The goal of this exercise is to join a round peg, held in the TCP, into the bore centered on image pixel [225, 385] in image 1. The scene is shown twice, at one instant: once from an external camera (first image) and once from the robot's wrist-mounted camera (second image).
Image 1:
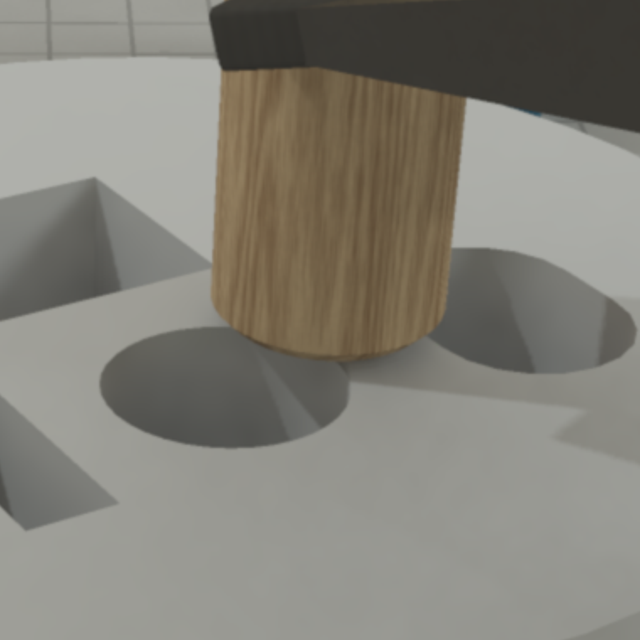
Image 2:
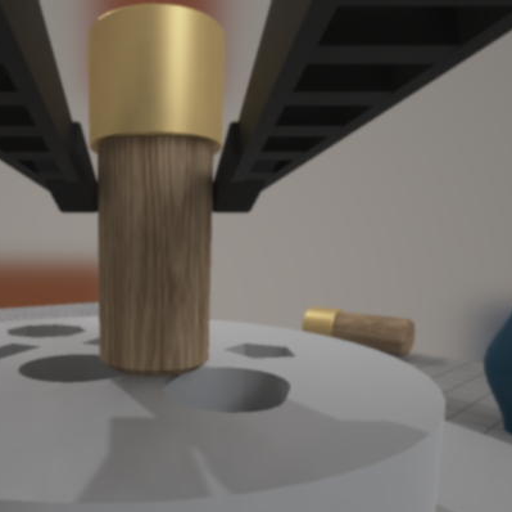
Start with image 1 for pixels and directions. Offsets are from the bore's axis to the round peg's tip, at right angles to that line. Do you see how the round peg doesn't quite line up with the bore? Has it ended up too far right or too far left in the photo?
It's ended up too far right.

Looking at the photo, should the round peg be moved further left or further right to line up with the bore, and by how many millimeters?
Further left, 13 mm

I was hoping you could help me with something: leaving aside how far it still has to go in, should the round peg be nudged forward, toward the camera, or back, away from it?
forward

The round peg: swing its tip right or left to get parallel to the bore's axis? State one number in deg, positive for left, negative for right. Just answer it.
-1
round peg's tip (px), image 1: (326, 311)
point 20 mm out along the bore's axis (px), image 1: (230, 242)
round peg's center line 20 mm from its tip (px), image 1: (336, 173)
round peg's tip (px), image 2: (154, 362)
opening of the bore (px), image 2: (76, 366)
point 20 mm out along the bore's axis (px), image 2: (75, 297)
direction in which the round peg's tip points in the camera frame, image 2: [-0.01, 0.99, 0.13]
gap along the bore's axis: 2 mm
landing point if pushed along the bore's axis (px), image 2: (154, 368)
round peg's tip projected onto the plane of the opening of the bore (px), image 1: (326, 322)

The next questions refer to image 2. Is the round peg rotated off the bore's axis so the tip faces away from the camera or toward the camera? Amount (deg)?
1° away

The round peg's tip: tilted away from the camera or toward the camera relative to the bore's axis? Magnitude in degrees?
1° away
